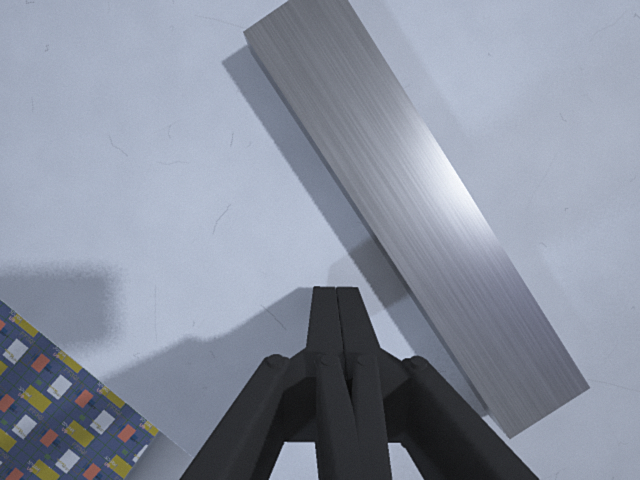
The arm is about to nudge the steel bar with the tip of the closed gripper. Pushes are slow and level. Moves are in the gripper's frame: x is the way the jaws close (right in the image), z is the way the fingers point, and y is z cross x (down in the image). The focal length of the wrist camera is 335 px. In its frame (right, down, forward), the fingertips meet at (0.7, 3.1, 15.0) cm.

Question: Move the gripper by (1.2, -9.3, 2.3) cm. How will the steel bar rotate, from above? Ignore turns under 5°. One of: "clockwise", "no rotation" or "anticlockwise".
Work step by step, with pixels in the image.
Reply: The push goes from (334, 310) to (368, 91).
In the image, it goes mostly up.
The center of mass is at (417, 218).
The push's line passes left of the center of mass.
Pushing up, left of the center of mass, turns it clockwise.
Answer: clockwise
